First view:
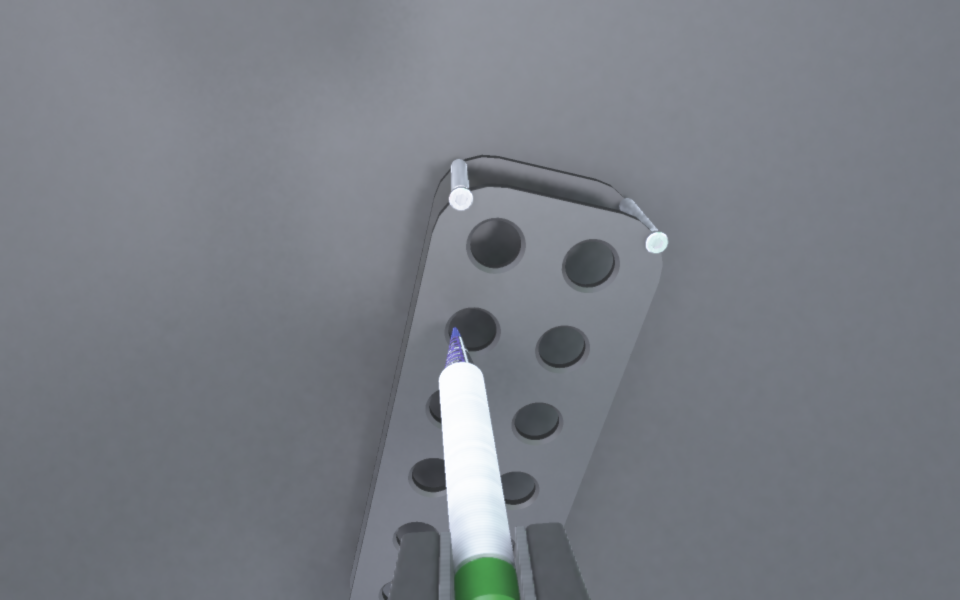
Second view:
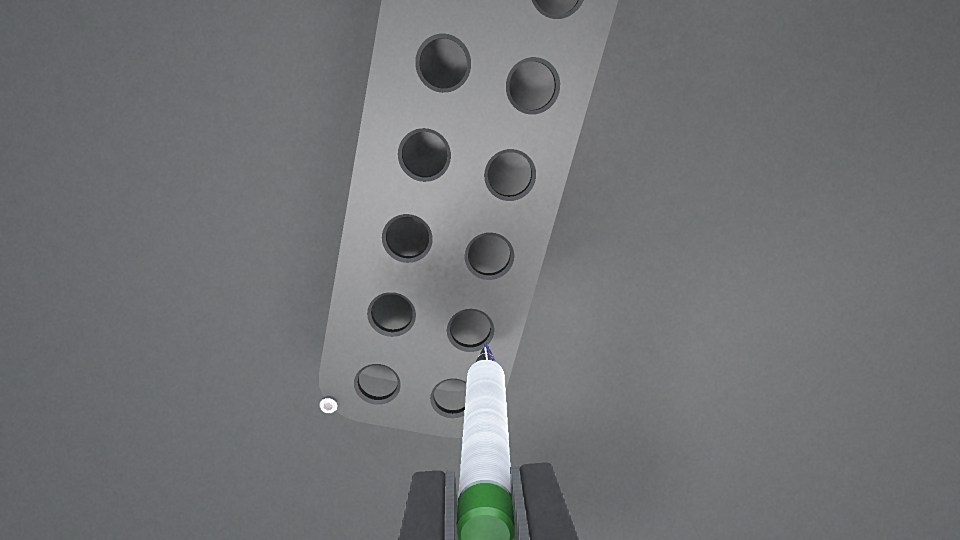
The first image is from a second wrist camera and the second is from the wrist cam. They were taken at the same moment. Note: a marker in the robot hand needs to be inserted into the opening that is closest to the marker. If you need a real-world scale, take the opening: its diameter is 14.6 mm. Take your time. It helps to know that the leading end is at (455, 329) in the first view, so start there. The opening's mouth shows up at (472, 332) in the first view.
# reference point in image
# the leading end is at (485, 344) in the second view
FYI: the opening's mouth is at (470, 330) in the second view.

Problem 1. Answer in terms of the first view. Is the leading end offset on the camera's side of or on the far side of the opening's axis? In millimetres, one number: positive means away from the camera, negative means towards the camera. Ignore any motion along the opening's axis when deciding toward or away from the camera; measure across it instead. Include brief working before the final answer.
The first view: leading end at (455, 329), opening at (472, 332)
The second view: leading end at (485, 344), opening at (470, 330)
Let g be the gap along the axis, d the offset away from the first view's camera, and s the offset to the right in the first view
s ≈ -5.2 mm
In the first view it looks -1.4 mm out along the axis: 0.48 g + 0.88 d + 0.02 s = -1.4
In the second view it looks 5.1 mm out along the axis: 0.43 g - 0.9 d - 0.01 s = 5.1
Solving: g = 4.0 mm, d = -3.7 mm
So: -3.7

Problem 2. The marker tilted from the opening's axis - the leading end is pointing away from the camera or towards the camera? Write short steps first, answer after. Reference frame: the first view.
If it were straight, the marker would be seen about 28° from end-on
It's seen about 32° from end-on
Its tail end leans 32 - 28 = 4° away from the camera, so its leading end points towards the camera
So: Towards

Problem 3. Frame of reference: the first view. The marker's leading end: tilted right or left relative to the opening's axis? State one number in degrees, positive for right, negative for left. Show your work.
Leading end at (455, 329)
50 mm back along its center line: (469, 445)
If it were straight, that would be at (457, 434)
The difference has a component of 10.7 px right
At about 4.44 px/mm, that's 10.7 / 4.44 = 2.4 mm
Its tail end leans asin(2.4 / 50) = 3° that way, so its leading end points left
So: -3
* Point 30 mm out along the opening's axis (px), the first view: (476, 387)
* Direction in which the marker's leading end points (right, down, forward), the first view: [-0.10, -0.49, 0.87]
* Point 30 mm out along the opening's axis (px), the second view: (472, 372)
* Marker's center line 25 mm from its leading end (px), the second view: (485, 376)
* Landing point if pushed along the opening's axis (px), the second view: (485, 339)
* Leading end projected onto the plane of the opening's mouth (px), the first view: (454, 322)
